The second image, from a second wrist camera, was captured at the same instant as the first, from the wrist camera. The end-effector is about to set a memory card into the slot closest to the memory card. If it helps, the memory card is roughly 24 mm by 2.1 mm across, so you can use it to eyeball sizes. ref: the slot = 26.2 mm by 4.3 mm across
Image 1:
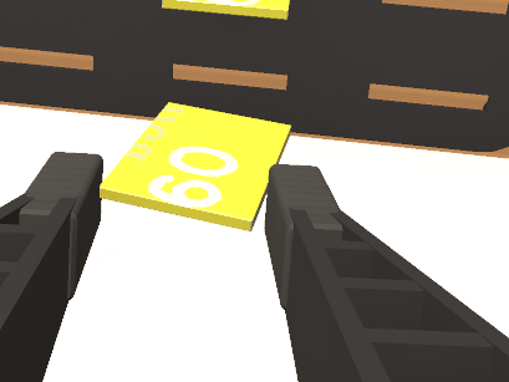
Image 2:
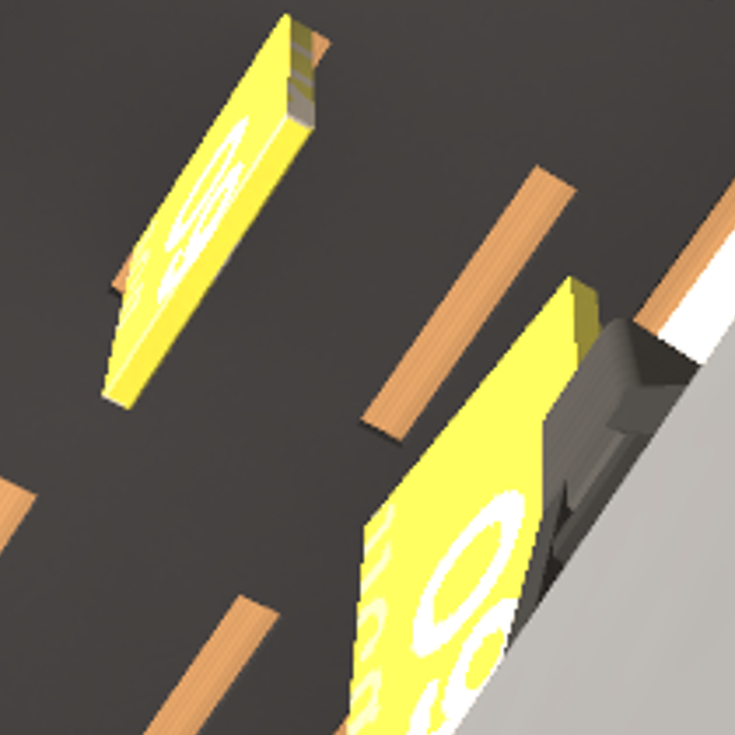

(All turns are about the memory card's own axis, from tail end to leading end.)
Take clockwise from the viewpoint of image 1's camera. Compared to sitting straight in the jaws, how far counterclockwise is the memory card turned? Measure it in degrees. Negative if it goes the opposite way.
0
